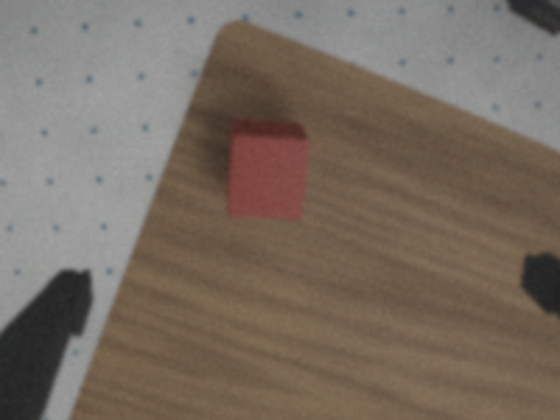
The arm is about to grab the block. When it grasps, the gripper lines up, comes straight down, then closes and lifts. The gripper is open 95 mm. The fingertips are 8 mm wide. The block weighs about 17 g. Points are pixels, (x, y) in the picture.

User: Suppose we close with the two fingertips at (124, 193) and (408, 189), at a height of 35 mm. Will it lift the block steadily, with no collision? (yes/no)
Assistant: no
